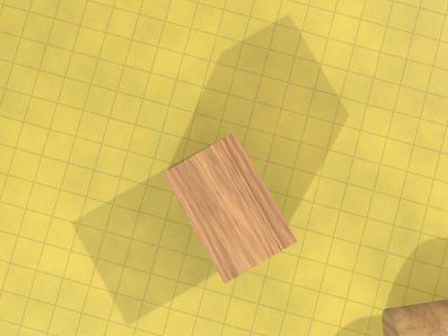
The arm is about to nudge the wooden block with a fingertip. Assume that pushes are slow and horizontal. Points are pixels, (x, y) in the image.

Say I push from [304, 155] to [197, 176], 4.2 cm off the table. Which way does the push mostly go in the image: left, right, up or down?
left

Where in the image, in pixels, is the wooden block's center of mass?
[227, 203]

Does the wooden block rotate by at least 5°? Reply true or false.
true
